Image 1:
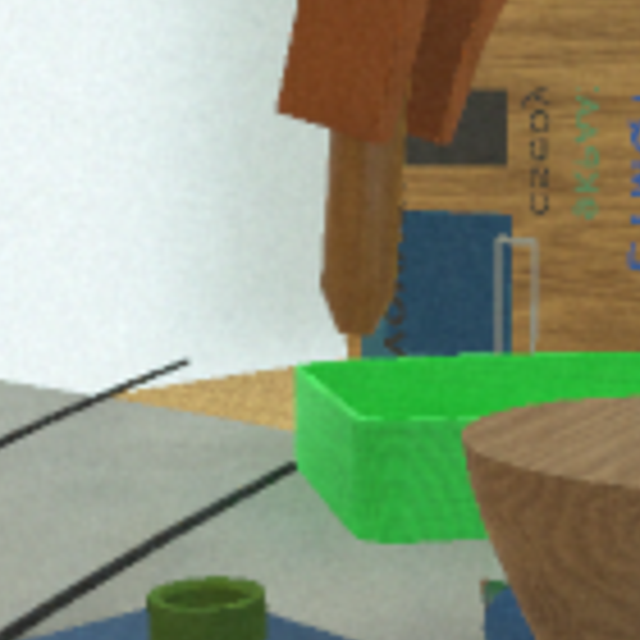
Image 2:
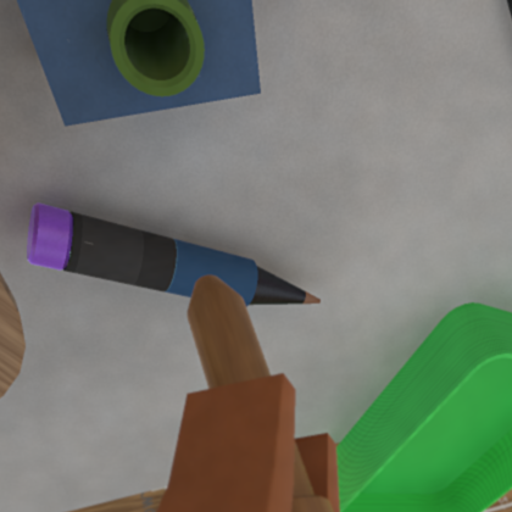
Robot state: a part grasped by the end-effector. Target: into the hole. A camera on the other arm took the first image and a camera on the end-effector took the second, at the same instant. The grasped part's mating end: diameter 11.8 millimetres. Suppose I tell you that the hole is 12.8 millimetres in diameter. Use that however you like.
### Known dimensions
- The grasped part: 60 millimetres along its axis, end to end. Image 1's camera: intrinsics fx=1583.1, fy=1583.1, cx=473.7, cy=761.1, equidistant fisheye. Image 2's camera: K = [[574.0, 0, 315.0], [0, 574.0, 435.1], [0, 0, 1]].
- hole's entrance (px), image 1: (206, 593)
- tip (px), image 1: (355, 334)
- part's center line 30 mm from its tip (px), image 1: (366, 146)
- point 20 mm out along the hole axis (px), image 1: (200, 463)
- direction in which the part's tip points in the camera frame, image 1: [-0.06, 0.96, 0.26]
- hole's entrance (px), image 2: (158, 48)
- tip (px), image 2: (207, 284)
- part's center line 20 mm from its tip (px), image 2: (233, 361)
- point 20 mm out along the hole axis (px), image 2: (173, 95)
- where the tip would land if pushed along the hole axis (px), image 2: (180, 185)
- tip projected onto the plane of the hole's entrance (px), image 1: (358, 558)

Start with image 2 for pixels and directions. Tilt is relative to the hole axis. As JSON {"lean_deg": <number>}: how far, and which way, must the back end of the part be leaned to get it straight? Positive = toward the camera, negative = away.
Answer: {"lean_deg": 8}

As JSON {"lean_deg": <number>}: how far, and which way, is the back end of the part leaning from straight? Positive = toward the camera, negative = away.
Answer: {"lean_deg": -8}

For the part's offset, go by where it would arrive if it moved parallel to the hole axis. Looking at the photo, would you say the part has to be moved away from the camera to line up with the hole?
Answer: No

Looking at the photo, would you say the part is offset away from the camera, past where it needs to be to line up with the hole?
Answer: Yes

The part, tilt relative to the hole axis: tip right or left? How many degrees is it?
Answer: left, 2°

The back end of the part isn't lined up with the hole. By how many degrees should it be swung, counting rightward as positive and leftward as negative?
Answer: -2°

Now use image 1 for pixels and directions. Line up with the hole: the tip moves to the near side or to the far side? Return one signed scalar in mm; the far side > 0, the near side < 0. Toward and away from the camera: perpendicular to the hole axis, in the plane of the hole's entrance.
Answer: -17

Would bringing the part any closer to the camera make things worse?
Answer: No

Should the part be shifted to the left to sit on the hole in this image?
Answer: Yes
